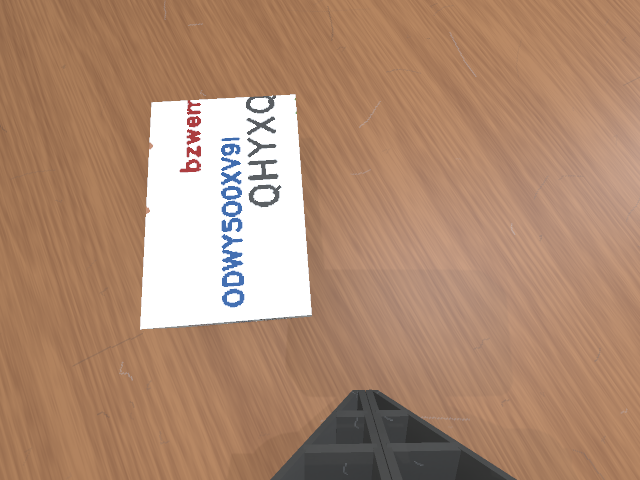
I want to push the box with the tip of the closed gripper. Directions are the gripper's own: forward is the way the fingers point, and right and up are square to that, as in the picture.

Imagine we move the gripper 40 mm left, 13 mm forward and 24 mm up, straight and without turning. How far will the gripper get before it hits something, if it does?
About 35 mm

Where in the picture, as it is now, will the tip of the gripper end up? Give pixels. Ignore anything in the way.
[227, 305]

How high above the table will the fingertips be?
21 mm

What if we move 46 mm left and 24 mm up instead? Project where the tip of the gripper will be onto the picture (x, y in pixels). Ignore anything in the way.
[191, 331]
